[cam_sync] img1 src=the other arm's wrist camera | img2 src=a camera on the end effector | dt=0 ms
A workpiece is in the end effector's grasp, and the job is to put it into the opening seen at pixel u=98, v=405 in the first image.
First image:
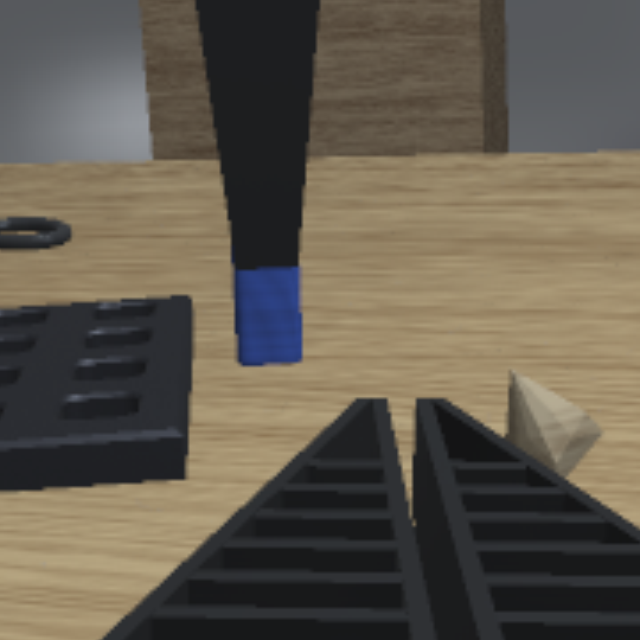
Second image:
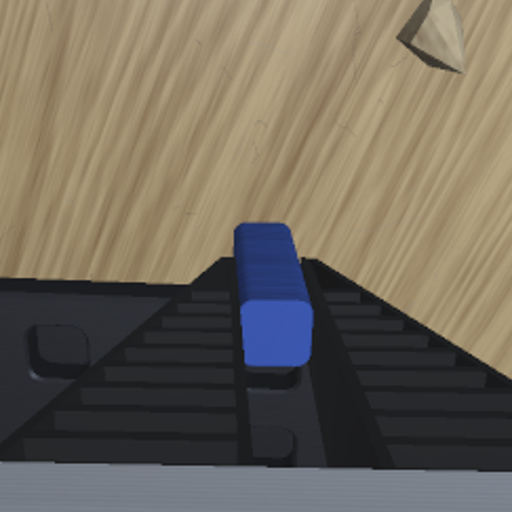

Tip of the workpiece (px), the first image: (269, 354)
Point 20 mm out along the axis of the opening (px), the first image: (90, 317)
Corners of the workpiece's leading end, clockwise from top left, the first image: (236, 346), (299, 342), (303, 363), (237, 367)
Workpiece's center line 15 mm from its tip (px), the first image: (266, 290)
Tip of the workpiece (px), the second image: (261, 249)
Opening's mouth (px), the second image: (268, 364)
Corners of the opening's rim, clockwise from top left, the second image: (237, 335), (300, 338), (297, 392), (236, 389)
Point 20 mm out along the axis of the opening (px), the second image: (268, 404)
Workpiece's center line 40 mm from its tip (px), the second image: (272, 318)
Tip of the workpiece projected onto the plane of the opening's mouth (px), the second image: (261, 237)
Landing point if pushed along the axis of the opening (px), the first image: (271, 389)
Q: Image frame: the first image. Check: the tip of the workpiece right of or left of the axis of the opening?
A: Right
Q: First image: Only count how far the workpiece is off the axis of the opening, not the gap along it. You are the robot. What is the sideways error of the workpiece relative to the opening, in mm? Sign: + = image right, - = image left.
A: +38.6 mm
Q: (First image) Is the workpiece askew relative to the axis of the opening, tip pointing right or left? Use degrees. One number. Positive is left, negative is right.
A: 1
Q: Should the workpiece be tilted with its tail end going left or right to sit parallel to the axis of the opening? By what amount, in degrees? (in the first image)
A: Left, 1 degree
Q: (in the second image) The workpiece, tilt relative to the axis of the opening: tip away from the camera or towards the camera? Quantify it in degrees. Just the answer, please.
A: Away, 1 degree
